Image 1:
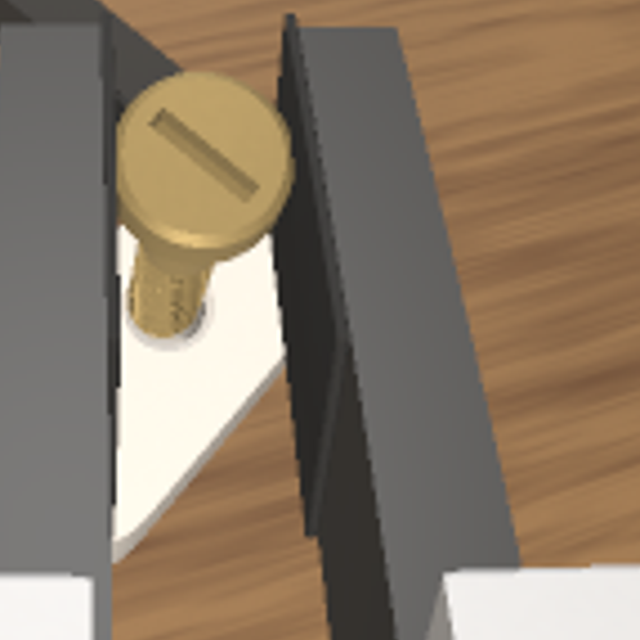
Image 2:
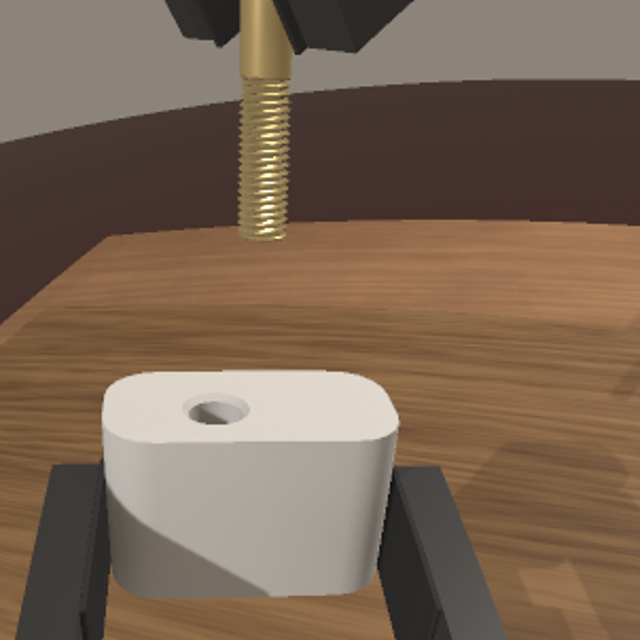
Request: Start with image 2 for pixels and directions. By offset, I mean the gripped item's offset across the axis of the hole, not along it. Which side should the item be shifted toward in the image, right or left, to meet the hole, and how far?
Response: Left, 5.1 mm
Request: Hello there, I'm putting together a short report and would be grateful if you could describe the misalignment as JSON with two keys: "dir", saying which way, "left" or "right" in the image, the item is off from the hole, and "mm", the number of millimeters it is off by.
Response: {"dir": "right", "mm": 5.1}
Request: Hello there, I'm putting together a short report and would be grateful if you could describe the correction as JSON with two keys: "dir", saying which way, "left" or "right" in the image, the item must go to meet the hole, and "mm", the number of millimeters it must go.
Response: {"dir": "left", "mm": 5.1}
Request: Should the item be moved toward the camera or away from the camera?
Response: toward the camera
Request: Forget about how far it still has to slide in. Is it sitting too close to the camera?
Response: No
